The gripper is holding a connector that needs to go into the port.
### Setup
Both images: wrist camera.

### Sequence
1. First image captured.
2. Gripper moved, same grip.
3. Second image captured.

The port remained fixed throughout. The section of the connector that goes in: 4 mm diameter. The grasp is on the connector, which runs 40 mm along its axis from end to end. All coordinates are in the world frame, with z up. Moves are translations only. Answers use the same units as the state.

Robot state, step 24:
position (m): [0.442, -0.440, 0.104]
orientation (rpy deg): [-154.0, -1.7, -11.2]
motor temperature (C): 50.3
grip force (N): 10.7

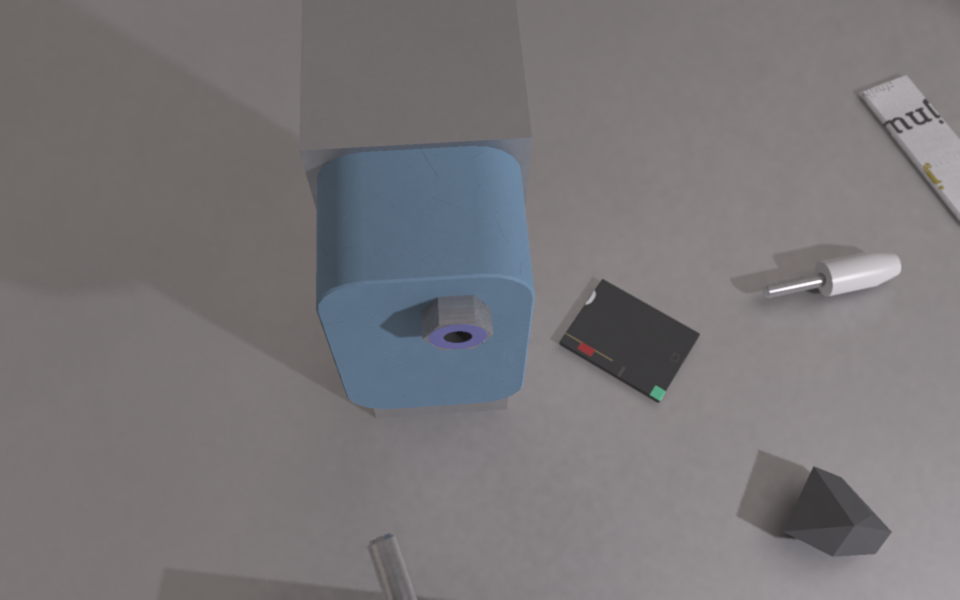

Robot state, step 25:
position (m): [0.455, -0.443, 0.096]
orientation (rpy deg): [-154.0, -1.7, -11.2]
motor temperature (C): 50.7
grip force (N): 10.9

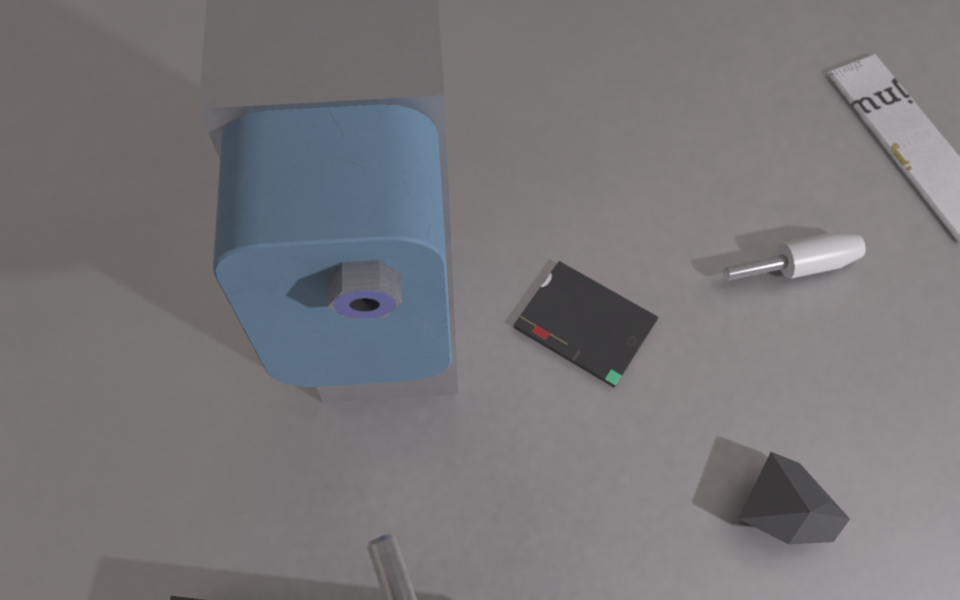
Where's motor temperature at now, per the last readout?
50.7 C
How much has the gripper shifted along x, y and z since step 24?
[0.013, -0.003, -0.008]
